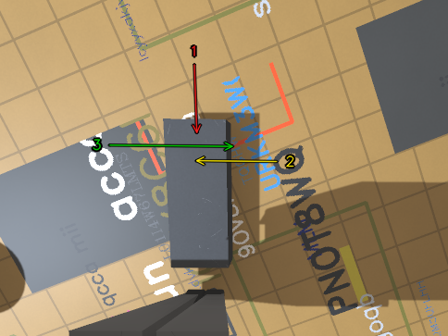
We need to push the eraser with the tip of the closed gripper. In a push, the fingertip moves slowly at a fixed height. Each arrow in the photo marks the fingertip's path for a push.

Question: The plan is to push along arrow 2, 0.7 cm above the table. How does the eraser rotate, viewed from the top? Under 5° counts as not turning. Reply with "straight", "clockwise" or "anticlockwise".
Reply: anticlockwise
